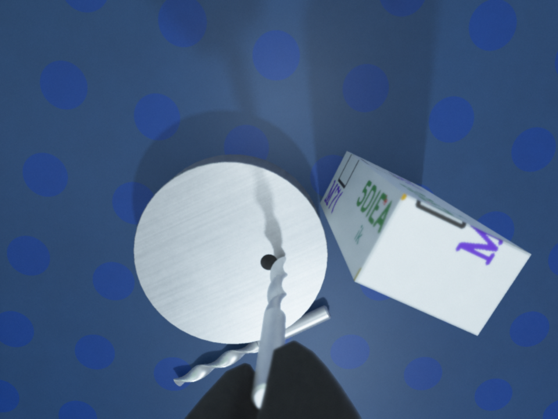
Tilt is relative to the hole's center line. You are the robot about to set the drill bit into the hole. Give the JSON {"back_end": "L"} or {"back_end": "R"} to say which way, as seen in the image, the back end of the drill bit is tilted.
{"back_end": "L"}
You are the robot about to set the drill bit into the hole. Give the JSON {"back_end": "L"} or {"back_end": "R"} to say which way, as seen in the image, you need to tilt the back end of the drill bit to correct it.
{"back_end": "R"}
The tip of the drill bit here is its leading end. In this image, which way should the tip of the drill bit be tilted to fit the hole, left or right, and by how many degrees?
Left, 3 degrees
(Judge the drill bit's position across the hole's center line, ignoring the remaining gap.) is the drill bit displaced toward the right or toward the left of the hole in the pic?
toward the right
